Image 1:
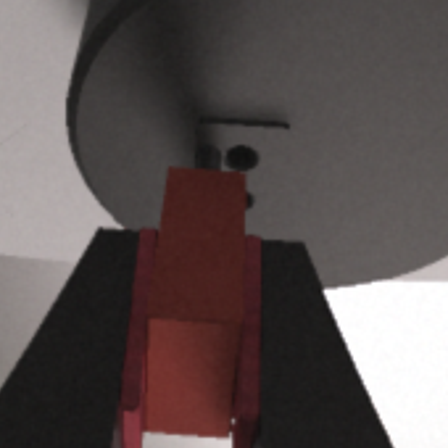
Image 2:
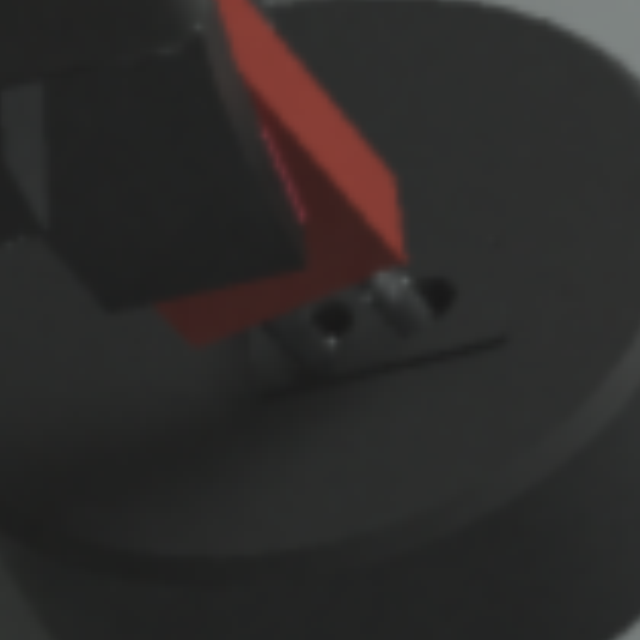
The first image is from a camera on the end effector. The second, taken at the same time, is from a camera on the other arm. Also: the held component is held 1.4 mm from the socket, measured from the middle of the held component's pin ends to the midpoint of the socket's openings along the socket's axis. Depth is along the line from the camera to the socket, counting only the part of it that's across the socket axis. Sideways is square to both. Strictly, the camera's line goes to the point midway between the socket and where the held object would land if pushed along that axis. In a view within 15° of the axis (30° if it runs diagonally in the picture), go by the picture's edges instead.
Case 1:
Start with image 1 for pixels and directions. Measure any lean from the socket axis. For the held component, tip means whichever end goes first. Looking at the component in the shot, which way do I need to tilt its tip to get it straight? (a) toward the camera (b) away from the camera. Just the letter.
a
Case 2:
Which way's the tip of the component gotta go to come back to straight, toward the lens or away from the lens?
Toward
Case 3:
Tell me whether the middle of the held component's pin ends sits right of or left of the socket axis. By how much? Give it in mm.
Left, 4 mm
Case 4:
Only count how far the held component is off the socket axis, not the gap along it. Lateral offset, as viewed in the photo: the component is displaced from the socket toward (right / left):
Left
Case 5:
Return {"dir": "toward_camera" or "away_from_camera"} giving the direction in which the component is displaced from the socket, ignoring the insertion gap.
{"dir": "toward_camera"}
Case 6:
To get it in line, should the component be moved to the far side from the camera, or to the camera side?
To the far side from the camera, 1 mm.
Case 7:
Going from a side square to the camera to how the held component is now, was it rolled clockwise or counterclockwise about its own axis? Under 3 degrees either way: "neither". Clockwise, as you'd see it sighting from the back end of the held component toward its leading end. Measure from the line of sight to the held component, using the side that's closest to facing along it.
neither
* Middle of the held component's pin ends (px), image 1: [207, 181]
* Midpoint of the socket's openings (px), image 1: [238, 179]
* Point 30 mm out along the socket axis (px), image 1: [232, 375]
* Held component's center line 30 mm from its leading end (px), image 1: [193, 340]
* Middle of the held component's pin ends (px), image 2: [364, 339]
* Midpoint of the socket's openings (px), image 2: [374, 311]
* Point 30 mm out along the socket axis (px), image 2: [248, 33]
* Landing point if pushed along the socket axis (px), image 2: [370, 351]
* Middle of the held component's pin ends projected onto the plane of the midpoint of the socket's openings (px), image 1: [207, 173]
